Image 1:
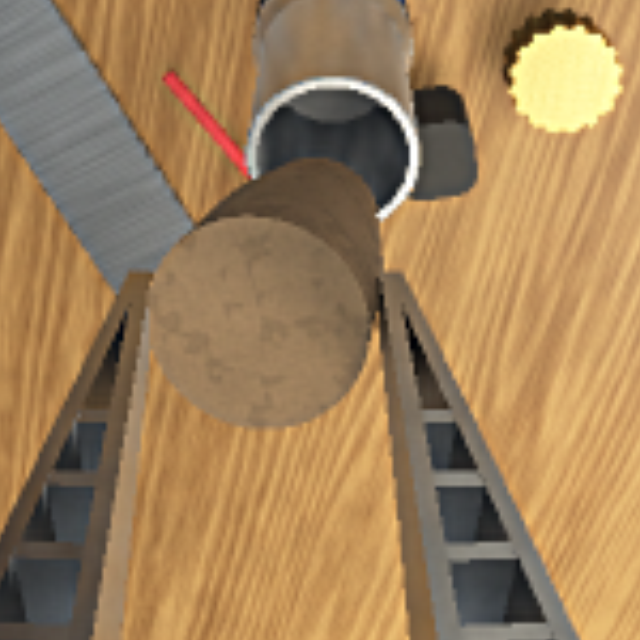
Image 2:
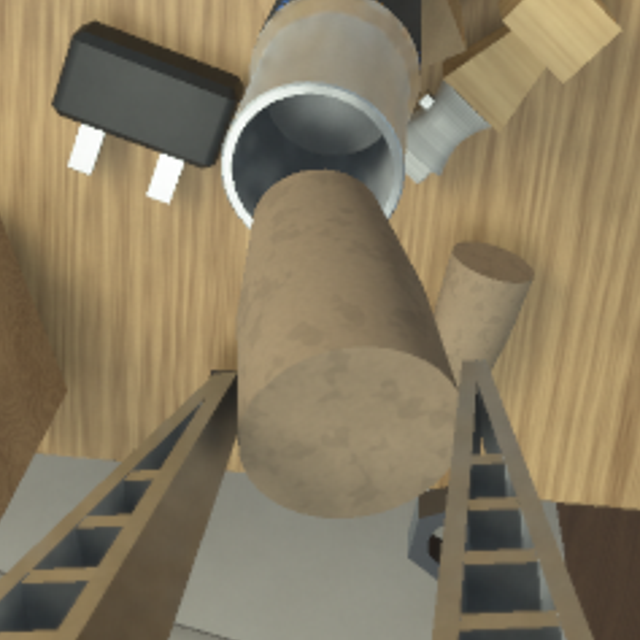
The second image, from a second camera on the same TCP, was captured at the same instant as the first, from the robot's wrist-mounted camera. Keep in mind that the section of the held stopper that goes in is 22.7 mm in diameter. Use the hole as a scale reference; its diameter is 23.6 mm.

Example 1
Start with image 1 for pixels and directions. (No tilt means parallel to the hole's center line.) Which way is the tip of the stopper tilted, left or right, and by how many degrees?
Right, 8 degrees
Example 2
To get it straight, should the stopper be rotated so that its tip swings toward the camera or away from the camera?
Toward the camera
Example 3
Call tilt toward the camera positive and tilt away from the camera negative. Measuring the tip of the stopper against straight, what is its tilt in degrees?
-12°
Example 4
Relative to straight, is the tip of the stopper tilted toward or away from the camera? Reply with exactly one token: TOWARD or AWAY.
AWAY
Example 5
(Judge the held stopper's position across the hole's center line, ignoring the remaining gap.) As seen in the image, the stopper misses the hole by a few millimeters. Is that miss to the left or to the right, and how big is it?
To the left, 2.2 mm
